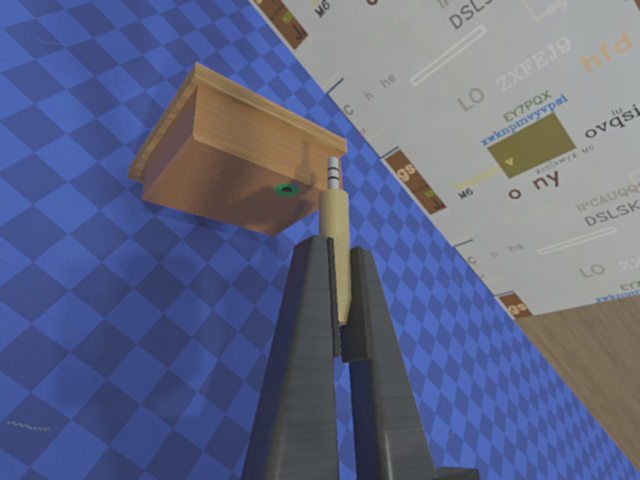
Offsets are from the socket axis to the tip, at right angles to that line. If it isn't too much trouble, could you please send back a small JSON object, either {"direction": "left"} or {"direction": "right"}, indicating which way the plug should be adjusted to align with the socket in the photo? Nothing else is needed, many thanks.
{"direction": "left"}

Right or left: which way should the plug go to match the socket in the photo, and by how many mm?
Left, 16.2 mm

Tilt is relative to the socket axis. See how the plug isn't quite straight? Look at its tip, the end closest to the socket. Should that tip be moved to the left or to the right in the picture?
Left

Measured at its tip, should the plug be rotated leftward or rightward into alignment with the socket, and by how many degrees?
Leftward, 3°

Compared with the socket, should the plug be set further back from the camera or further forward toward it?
Further back

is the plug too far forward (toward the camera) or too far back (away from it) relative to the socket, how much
too far forward, 19.9 mm
